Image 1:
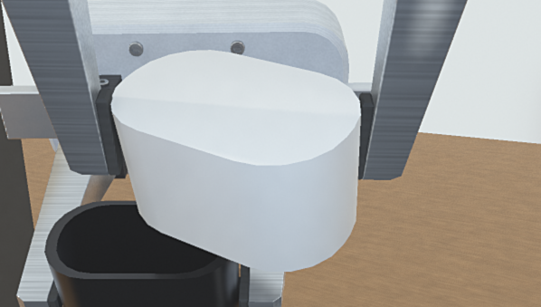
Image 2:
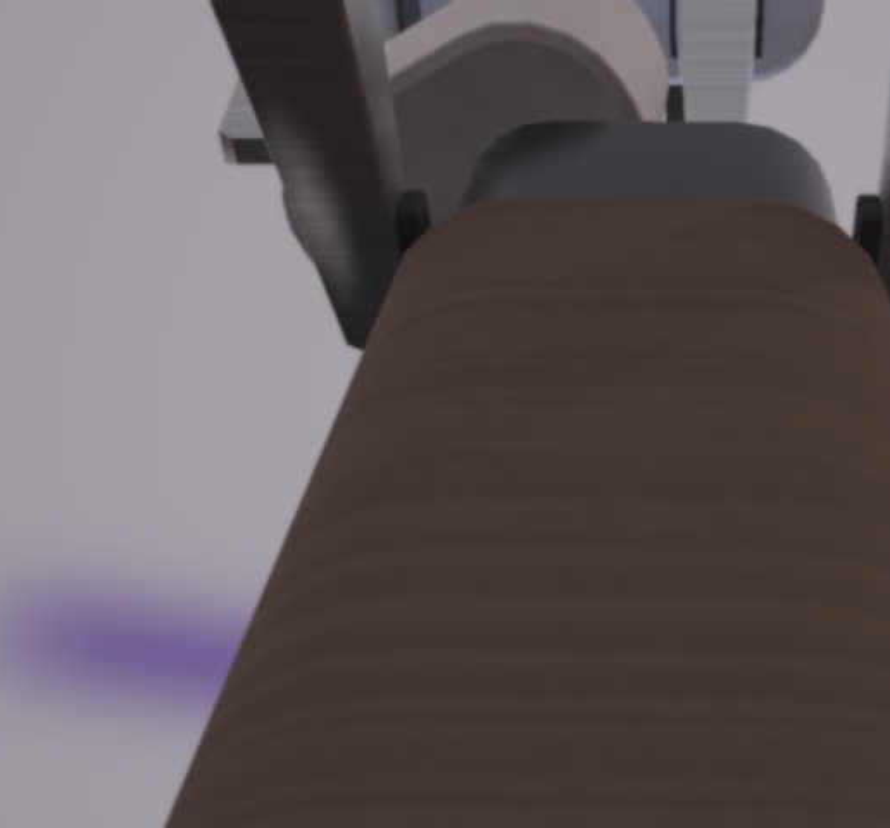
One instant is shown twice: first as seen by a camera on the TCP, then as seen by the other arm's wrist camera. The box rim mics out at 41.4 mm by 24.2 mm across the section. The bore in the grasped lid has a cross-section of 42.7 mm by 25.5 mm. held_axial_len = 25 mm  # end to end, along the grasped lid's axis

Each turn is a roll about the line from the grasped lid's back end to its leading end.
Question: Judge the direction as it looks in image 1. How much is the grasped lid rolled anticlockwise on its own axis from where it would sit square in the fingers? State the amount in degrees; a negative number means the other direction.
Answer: -30.1
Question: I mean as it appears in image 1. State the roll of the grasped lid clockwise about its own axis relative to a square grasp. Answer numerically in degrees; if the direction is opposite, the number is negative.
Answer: 30.1
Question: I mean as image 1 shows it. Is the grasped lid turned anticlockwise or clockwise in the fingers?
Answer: Clockwise
